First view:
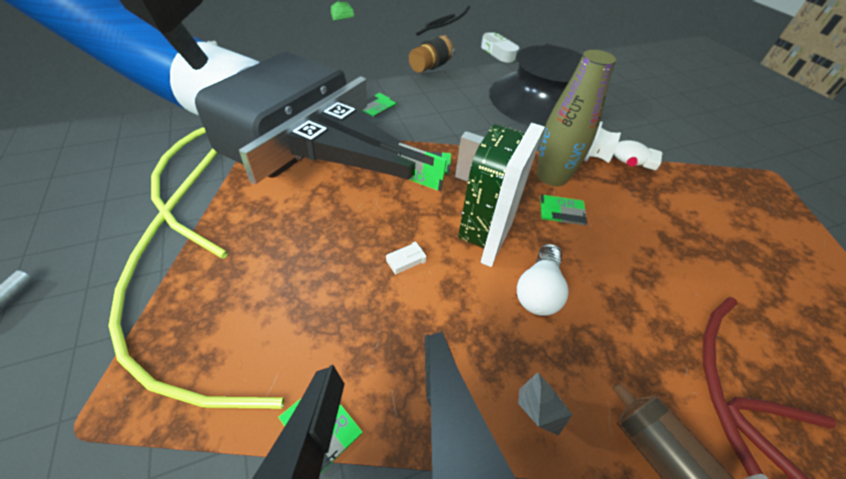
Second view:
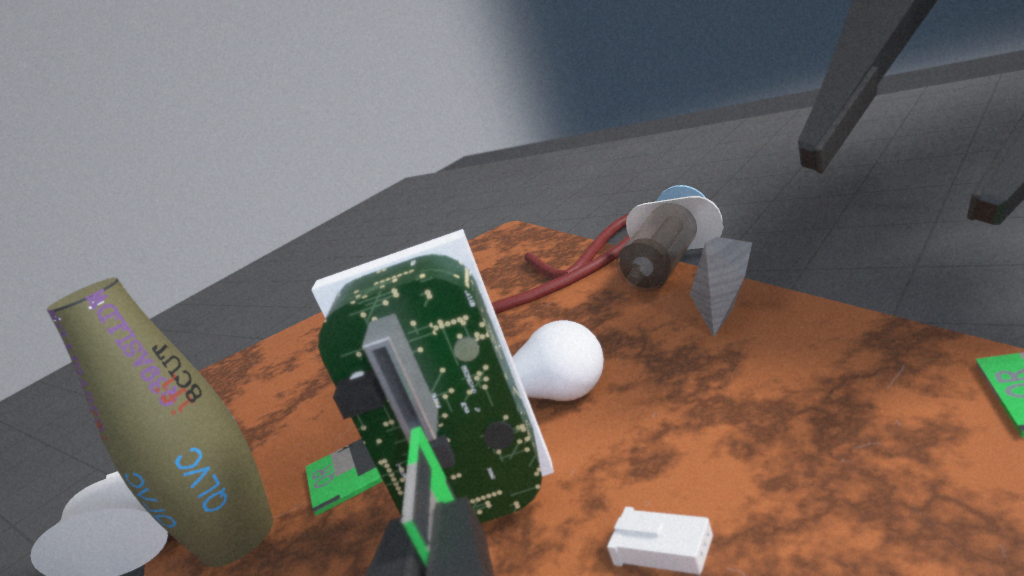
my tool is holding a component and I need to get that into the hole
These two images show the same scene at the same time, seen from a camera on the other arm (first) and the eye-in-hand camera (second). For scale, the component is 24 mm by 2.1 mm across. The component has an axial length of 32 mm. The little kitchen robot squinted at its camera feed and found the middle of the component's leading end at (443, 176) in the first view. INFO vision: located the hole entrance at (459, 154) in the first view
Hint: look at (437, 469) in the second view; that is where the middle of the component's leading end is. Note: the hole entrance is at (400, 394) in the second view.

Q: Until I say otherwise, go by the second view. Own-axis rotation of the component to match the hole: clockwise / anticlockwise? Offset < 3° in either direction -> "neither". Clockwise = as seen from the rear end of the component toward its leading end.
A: neither

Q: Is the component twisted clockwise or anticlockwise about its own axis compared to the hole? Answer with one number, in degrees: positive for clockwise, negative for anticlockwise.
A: -2
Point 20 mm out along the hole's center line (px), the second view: (392, 443)

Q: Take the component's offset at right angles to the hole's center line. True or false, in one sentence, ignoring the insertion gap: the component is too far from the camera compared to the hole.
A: True, it is too far from the camera.
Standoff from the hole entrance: 7.5 mm
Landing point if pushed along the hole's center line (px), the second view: (438, 450)
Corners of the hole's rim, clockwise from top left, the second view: (371, 350), (385, 346), (427, 436), (414, 440)
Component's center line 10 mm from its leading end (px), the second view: (436, 496)

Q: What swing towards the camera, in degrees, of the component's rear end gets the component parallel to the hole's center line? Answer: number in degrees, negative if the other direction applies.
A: -1
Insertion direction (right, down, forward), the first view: [0.89, 0.37, -0.26]

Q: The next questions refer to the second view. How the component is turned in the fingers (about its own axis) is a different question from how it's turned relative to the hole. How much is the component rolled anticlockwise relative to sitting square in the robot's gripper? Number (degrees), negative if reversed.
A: 0
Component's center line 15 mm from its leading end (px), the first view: (422, 168)
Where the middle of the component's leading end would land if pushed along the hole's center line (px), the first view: (454, 180)

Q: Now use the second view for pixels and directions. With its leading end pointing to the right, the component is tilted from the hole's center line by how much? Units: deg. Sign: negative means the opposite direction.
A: 0
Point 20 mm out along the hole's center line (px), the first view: (429, 144)

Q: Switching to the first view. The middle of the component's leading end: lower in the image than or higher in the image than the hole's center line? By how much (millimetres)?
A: Lower, 14.9 mm

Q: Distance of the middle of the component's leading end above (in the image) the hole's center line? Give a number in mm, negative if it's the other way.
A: -14.9
